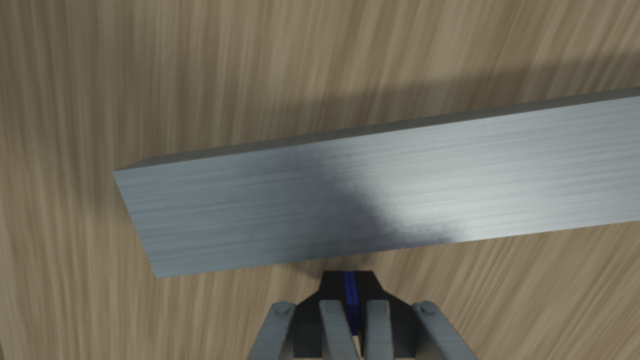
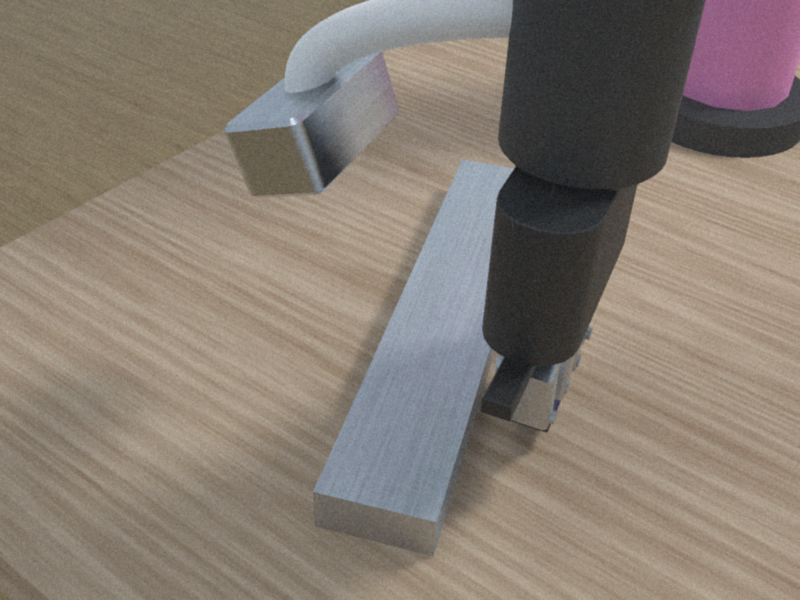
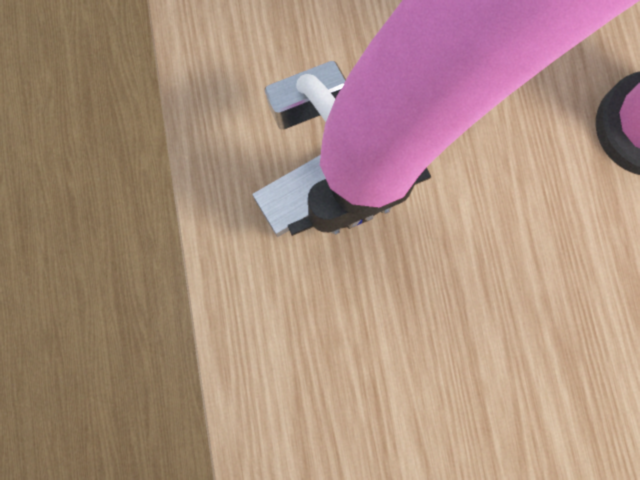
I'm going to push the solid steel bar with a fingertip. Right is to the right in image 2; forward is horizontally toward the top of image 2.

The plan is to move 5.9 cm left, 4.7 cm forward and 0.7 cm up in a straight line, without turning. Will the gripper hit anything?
Yes
